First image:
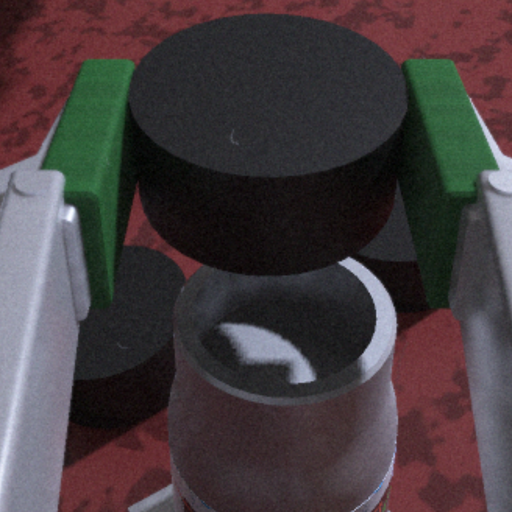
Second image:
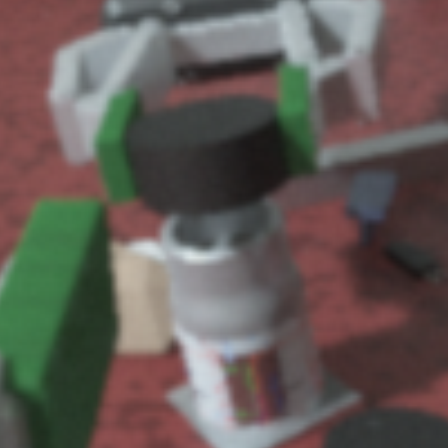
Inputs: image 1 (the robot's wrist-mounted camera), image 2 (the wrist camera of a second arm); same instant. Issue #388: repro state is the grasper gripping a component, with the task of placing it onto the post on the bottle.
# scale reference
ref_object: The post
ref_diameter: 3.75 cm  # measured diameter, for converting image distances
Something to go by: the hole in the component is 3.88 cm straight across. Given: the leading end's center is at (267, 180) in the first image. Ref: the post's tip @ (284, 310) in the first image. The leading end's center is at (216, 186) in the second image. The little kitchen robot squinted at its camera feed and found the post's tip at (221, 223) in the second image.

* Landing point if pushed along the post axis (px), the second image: (228, 241)
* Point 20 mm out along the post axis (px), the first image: (286, 216)

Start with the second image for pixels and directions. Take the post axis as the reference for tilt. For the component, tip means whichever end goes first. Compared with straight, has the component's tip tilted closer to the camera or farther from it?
Closer to the camera.

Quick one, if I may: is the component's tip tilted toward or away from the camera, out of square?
Toward
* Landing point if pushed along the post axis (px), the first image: (266, 261)
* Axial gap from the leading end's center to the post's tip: 18.1 mm
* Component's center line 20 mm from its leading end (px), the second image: (202, 119)

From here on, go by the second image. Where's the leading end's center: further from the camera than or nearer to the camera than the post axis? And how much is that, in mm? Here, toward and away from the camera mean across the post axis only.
Nearer, 12.4 mm

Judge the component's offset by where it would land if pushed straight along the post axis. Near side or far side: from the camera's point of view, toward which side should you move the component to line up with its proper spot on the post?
Far side
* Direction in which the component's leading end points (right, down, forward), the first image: [0.00, 0.81, 0.59]
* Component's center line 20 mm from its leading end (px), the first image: (268, 84)
